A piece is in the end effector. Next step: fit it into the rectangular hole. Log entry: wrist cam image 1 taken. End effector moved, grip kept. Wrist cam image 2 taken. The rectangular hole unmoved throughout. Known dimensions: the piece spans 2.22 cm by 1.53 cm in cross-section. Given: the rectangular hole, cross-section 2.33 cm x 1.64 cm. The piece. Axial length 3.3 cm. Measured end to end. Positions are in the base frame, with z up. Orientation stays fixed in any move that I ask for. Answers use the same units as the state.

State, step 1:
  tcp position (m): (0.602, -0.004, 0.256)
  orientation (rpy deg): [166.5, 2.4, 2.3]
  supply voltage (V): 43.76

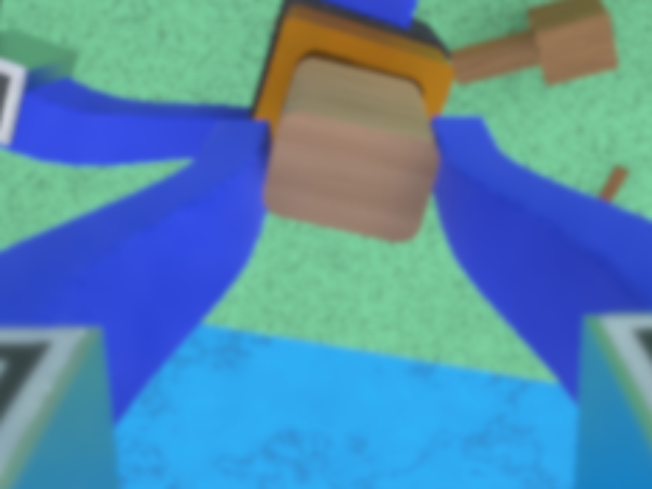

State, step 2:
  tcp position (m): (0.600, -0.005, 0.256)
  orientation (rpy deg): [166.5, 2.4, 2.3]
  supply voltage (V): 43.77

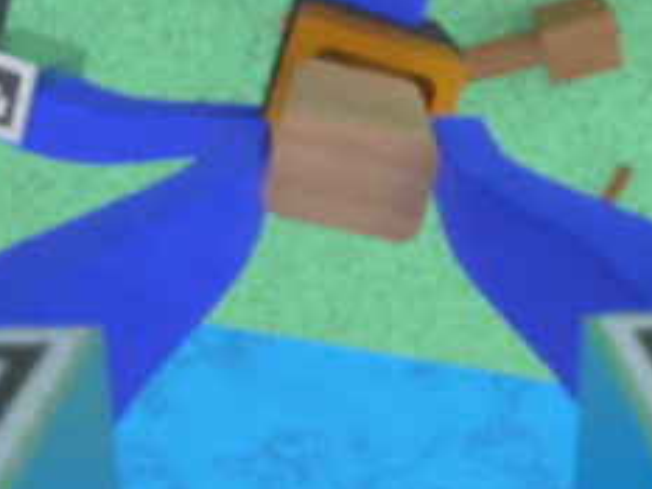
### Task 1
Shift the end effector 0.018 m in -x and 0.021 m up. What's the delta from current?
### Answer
(-0.018, 0.000, 0.021)
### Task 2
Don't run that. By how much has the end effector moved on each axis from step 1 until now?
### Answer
(-0.002, -0.001, 0.000)
